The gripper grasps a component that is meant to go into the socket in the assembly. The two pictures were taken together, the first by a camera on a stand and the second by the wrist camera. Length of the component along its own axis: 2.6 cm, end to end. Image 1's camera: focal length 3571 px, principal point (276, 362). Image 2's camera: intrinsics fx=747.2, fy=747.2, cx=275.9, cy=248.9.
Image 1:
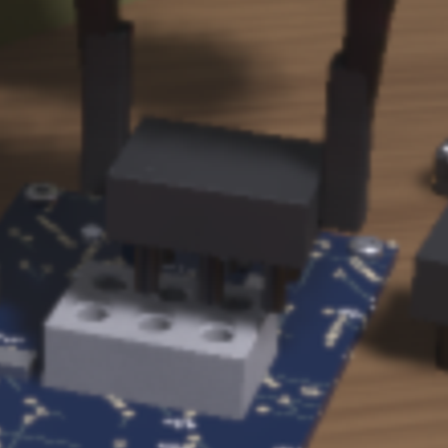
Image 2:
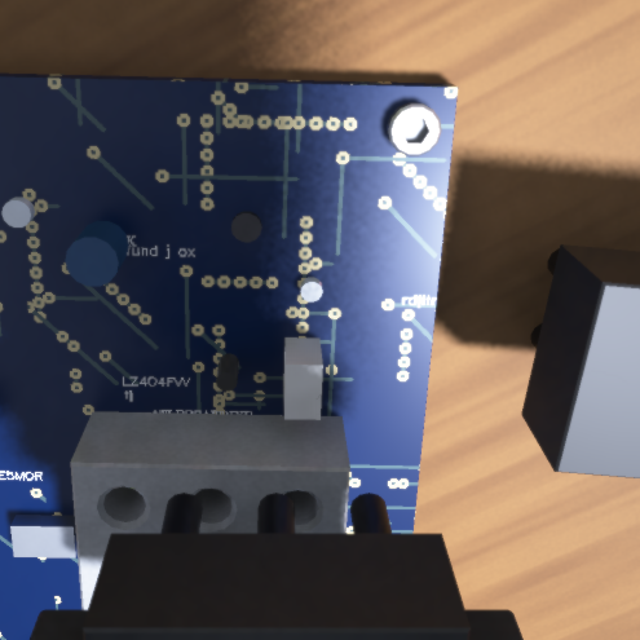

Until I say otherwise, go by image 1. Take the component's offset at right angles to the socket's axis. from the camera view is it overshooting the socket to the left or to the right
to the right

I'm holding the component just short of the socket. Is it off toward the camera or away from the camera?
It's off away from the camera.

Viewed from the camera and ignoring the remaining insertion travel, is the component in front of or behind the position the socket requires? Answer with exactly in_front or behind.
behind

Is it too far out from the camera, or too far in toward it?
Too far out from the camera, 2 mm.
